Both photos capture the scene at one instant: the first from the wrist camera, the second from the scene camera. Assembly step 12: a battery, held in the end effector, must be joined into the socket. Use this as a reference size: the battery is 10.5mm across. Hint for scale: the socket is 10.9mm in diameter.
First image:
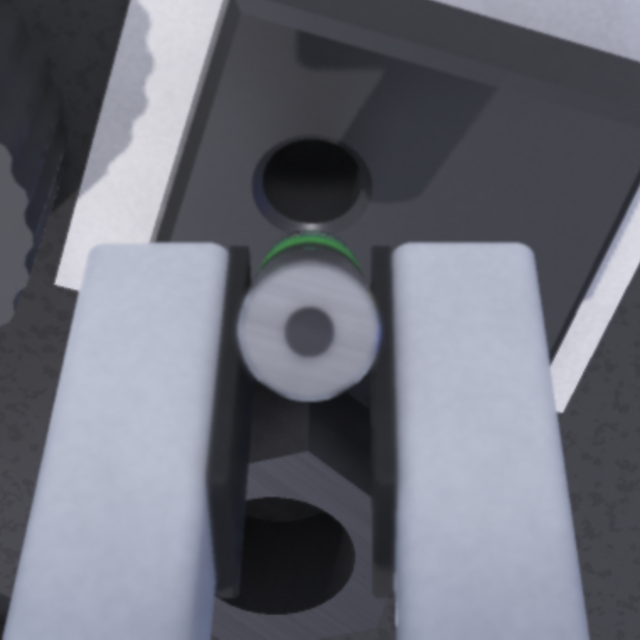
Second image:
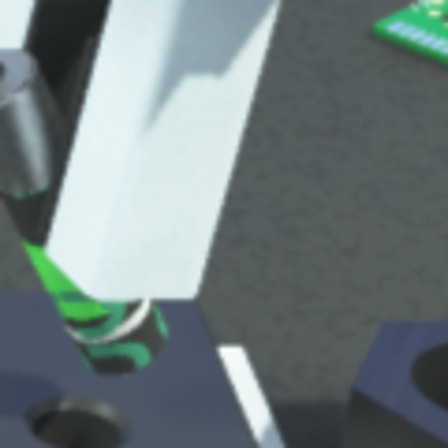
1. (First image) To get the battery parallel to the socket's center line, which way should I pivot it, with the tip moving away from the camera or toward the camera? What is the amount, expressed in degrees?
Toward, 30 deg
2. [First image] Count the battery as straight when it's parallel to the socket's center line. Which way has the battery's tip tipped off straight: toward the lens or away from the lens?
Away from the lens, by 30°.
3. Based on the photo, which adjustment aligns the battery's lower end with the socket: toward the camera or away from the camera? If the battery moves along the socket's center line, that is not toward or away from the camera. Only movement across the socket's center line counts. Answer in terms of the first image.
Toward
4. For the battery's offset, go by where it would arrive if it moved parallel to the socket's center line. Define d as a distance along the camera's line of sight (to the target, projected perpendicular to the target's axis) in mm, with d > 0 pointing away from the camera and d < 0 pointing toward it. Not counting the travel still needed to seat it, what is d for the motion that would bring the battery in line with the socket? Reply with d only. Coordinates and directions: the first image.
-5.1
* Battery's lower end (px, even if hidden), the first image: (310, 279)
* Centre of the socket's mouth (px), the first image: (312, 187)
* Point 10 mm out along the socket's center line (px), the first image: (310, 238)
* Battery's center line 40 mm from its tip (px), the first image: (309, 324)
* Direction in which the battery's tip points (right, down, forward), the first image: [-0.03, 0.00, 1.00]
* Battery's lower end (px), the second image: (126, 346)
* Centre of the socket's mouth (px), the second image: (78, 424)
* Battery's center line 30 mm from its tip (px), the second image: (35, 166)
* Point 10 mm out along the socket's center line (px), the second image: (88, 352)
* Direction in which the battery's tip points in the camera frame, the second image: [0.41, 0.69, 0.60]
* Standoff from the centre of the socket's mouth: 10.1 mm
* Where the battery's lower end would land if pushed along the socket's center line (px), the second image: (115, 418)
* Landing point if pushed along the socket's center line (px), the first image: (312, 226)
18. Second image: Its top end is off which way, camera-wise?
Toward the camera.
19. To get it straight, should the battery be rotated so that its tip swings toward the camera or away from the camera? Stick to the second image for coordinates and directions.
Toward the camera
